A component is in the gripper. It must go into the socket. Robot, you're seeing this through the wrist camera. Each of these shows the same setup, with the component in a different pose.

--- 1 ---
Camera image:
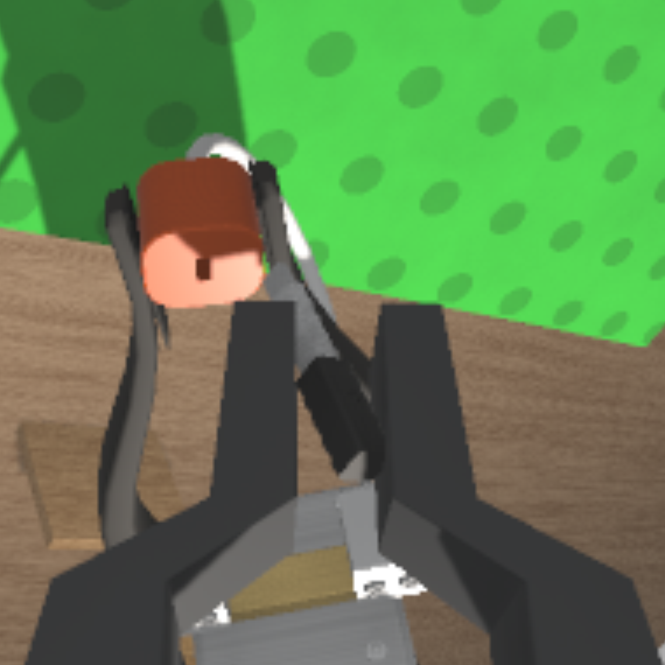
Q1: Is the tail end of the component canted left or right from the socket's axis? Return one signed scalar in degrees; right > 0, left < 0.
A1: 11
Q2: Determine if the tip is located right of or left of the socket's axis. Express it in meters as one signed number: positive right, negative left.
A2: 0.0101
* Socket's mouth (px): (203, 270)

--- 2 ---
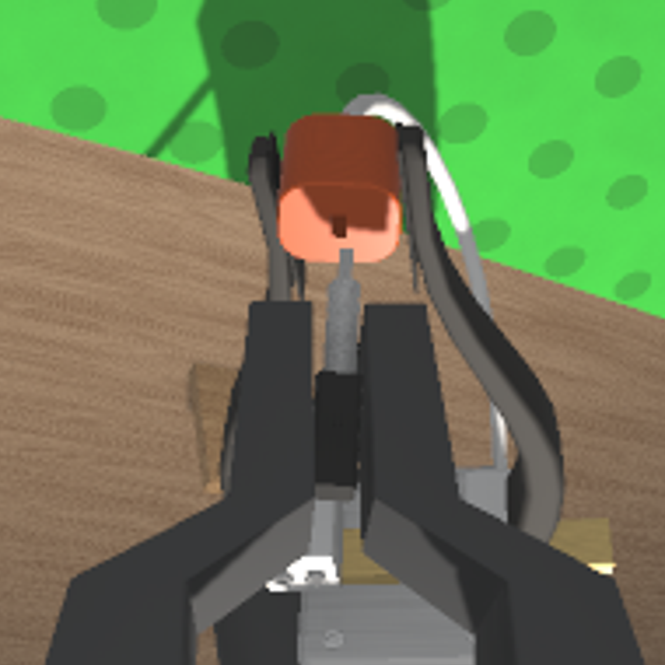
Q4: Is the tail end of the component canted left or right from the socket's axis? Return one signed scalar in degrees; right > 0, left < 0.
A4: 0
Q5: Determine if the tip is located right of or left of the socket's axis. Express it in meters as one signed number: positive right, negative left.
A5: 0.0013
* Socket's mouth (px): (338, 226)

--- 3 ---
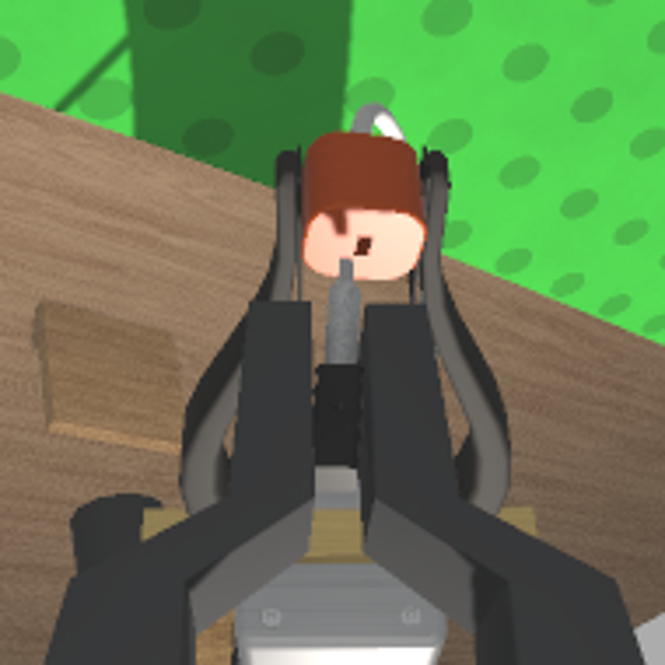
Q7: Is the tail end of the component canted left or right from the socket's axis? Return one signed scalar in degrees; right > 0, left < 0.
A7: -4
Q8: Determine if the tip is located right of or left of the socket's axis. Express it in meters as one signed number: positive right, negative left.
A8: -0.0026
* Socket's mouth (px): (363, 245)

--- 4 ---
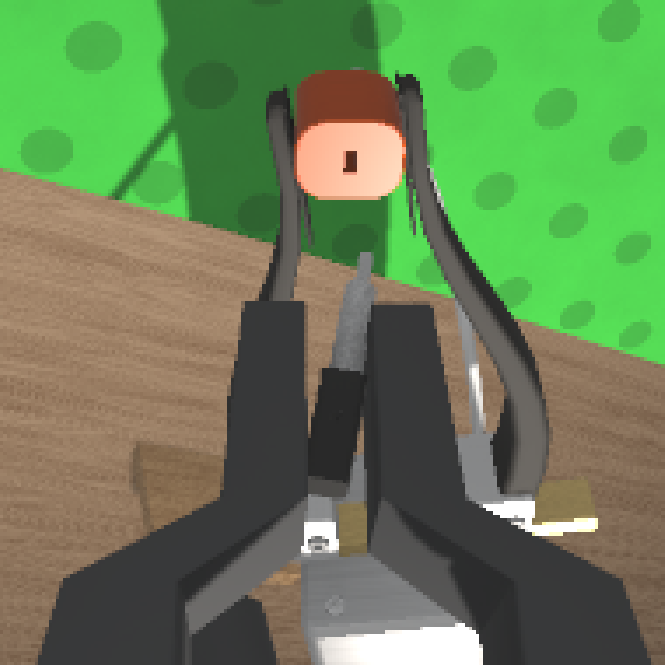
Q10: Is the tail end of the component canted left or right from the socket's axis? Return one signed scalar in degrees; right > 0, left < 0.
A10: -13
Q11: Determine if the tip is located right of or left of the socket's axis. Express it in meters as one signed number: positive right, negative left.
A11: 0.0010
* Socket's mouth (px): (350, 162)

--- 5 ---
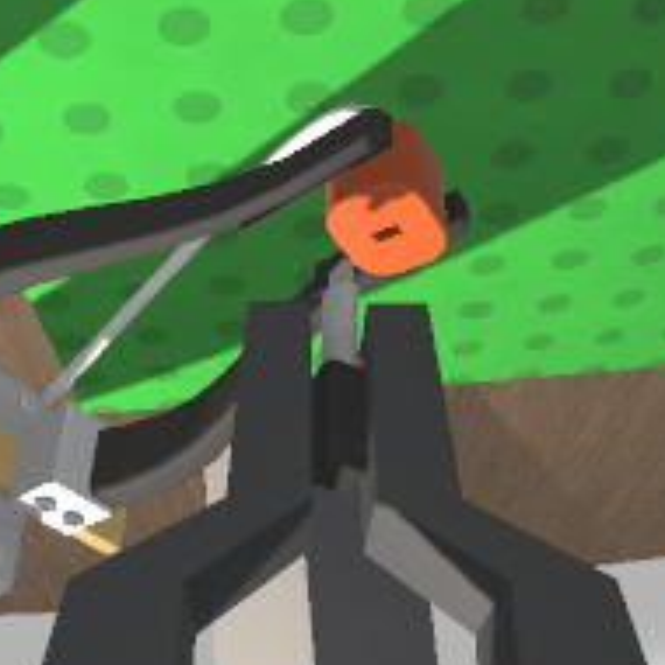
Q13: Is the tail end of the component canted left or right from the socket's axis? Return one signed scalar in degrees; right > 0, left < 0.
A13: 0
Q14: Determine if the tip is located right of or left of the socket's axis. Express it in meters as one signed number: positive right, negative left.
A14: -0.0067
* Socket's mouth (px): (386, 233)

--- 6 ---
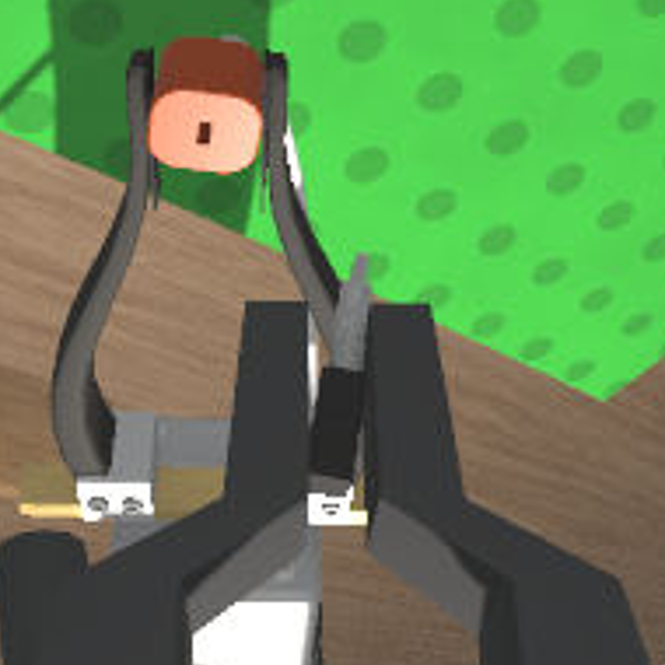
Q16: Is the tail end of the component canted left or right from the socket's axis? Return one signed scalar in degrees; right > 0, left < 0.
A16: -9
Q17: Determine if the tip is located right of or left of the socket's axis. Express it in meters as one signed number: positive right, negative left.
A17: 0.0236
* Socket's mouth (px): (204, 133)

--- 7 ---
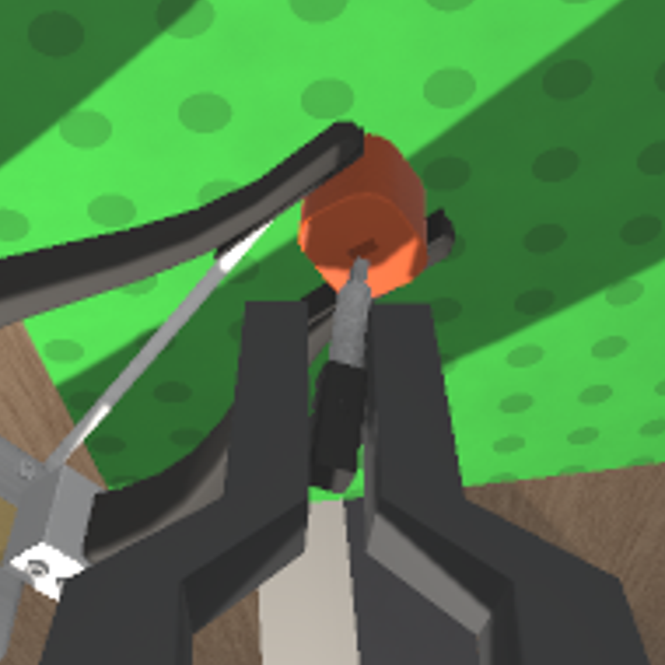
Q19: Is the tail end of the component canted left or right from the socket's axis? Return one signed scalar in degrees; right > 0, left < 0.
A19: -5
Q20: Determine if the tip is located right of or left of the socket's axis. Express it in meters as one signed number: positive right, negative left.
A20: -0.0005
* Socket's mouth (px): (362, 249)

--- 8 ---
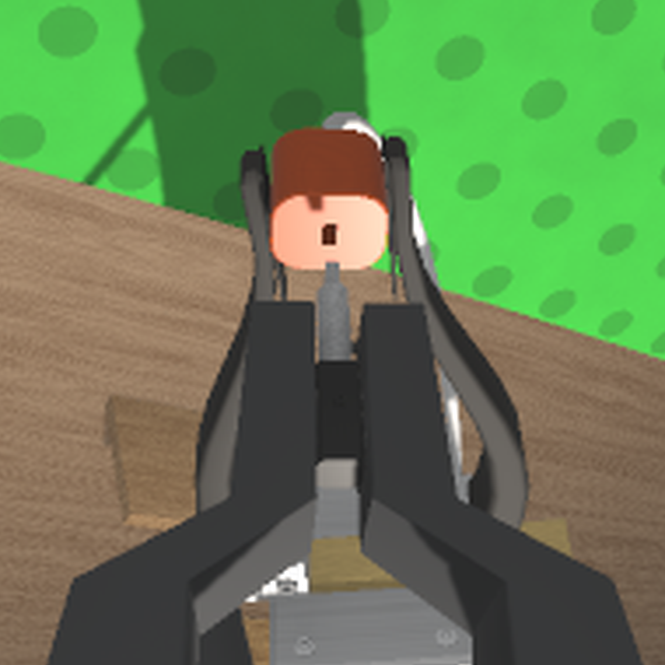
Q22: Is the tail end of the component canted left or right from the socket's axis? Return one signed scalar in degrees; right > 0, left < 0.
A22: 0
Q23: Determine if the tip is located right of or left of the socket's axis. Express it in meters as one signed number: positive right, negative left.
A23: 0.0000
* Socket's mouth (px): (329, 234)
